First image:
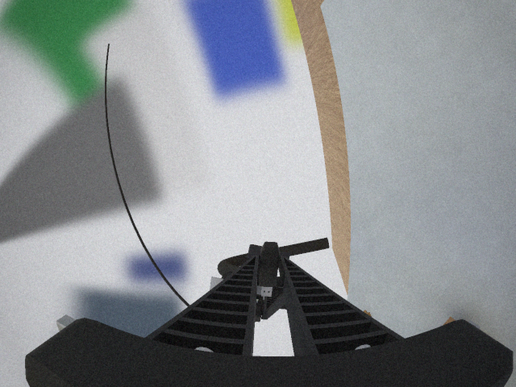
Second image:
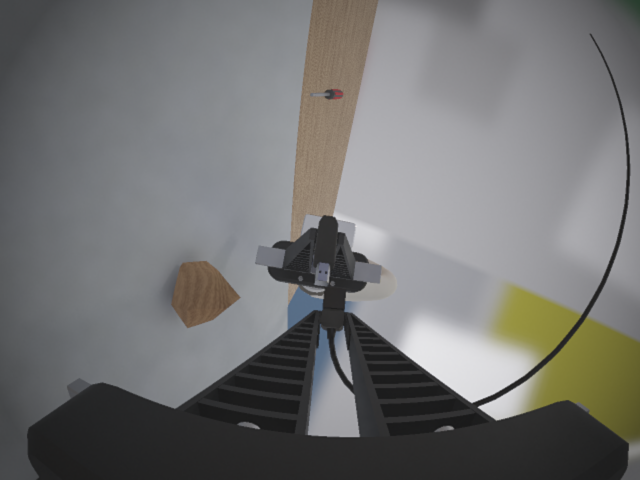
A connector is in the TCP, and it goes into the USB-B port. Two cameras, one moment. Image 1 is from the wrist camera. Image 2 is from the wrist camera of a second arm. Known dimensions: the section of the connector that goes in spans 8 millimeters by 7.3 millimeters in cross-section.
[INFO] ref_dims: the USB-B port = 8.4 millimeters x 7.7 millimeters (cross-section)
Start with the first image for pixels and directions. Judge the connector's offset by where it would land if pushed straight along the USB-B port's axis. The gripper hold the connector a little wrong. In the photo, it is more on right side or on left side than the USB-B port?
Right side
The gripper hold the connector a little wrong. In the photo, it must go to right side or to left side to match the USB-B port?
Left side
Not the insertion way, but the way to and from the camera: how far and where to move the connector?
6 mm closer to the camera
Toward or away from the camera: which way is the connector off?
Away from the camera
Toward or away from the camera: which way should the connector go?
Toward the camera
